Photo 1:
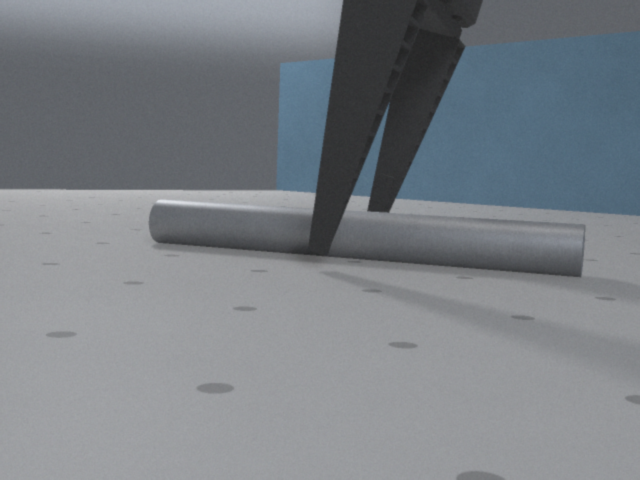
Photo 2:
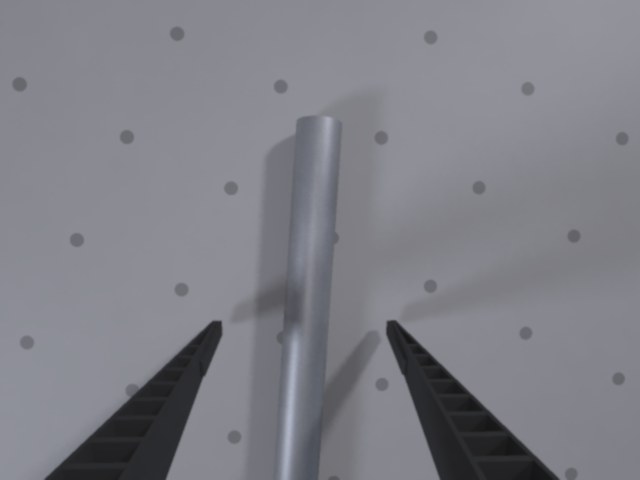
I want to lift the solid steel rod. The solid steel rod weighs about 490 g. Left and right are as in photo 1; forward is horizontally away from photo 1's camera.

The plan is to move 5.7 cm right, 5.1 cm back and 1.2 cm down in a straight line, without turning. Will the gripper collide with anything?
Yes.
